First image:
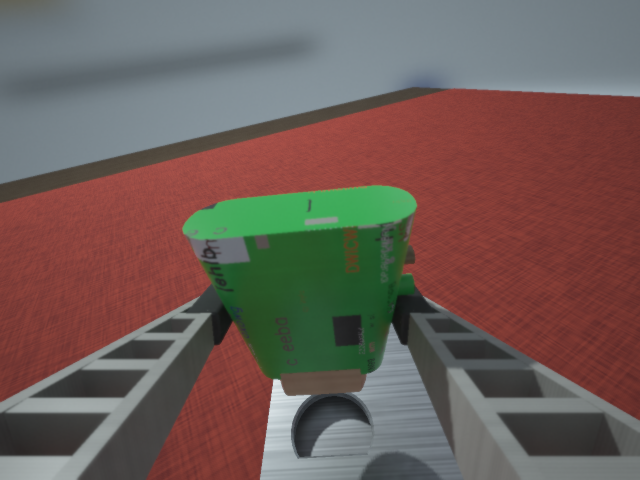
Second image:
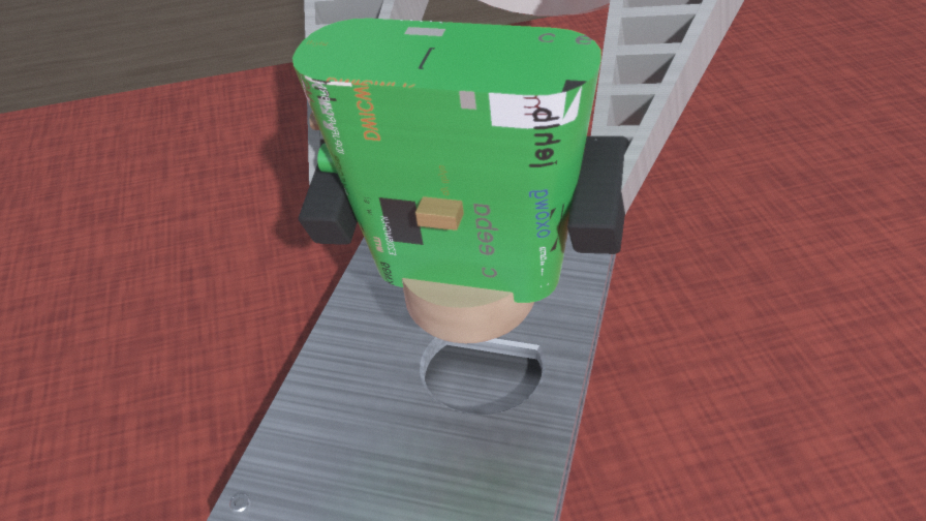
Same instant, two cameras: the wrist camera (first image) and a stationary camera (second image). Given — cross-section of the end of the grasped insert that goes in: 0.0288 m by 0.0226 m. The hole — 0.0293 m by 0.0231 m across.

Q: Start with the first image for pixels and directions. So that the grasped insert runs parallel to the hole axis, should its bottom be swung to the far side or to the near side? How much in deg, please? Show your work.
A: Bottom at [323, 372]
50 mm back along its center line: [303, 245]
If it were straight, that would be at [300, 250]
The difference has a component of 4.8 px to the far side
At about 2.21 px/mm, that's 4.8 / 2.21 = 2.2 mm
Its tail end leans asin(2.2 / 50) = 3° that way, so its bottom points to the near side
So: 3° to the far side
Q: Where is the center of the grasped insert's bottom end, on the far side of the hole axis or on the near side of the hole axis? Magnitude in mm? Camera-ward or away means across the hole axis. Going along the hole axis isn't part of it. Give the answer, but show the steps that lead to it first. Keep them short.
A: The first image: bottom at [323, 372], hole at [332, 428]
The second image: bottom at [471, 296], hole at [482, 364]
Let g be the gap along the axis, d the offset away from the first image's camera, and s the offset to the right in the first image
s ≈ 0.9 mm
In the first image it looks 16.1 mm out along the axis: 0.43 g + 0.9 d - 0.01 s = 16.1
In the second image it looks 15.1 mm out along the axis: 0.67 g - 0.73 d + 0.1 s = 15.1
Solving: g = 27.6 mm, d = 4.7 mm
So: 4.7 mm to the far side
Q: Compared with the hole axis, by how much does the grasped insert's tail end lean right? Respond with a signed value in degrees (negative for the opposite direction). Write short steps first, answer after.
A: Bottom at [323, 372]
50 mm back along its center line: [303, 245]
If it were straight, that would be at [300, 250]
The difference has a component of 4.4 px right
At about 4.01 px/mm, that's 4.4 / 4.01 = 1.1 mm
Its tail end leans asin(1.1 / 50) = 1° that way, so its bottom points left
So: 1
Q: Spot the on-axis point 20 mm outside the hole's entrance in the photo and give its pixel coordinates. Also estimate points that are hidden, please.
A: [326, 398]
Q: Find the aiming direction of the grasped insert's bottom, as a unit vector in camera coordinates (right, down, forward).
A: [0.11, 0.86, 0.50]
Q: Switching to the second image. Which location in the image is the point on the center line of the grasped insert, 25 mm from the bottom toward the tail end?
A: [461, 209]
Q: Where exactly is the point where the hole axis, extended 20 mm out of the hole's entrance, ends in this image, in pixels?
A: [478, 306]
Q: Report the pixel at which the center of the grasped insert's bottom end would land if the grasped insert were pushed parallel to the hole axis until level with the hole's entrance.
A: [477, 379]
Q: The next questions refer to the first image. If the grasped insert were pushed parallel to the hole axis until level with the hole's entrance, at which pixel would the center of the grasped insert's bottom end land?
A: [331, 414]
